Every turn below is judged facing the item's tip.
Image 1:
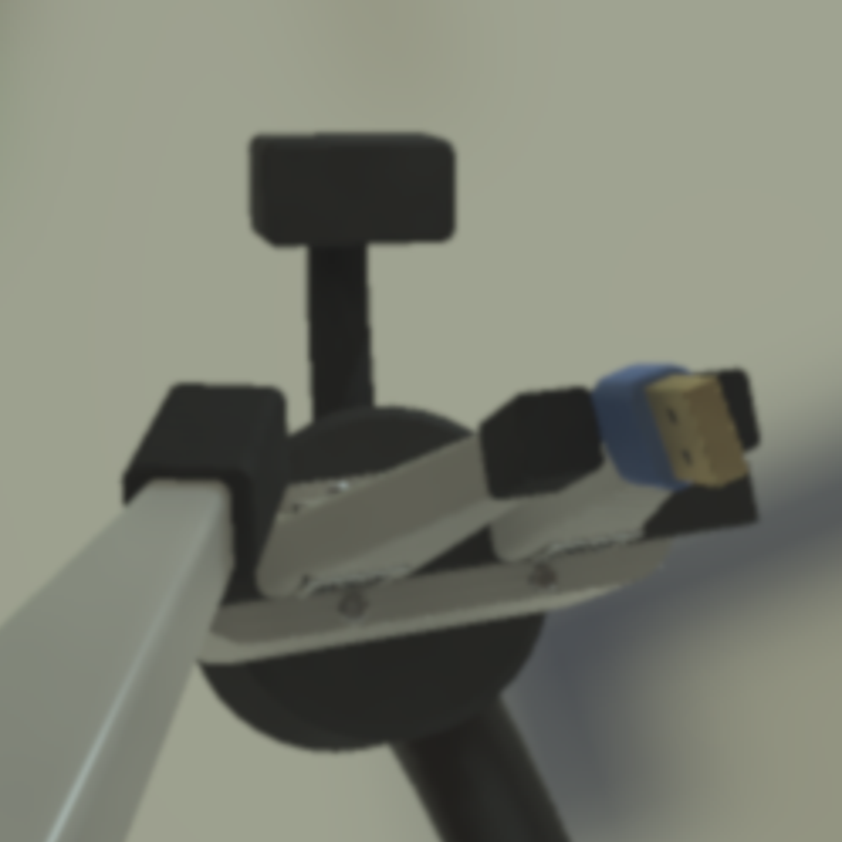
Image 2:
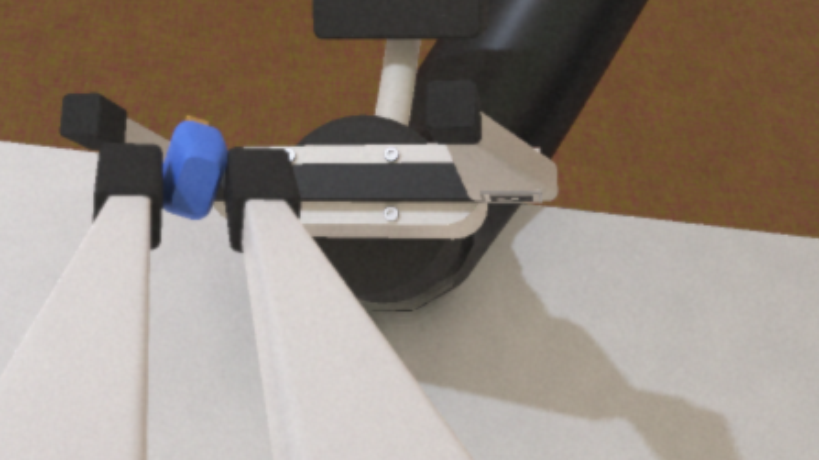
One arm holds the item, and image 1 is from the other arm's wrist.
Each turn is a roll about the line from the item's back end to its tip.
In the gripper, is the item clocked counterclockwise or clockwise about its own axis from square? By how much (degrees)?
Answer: Counterclockwise, 16 deg

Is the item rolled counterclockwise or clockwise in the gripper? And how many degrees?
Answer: Counterclockwise, 16 deg

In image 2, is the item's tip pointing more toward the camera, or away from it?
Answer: Away
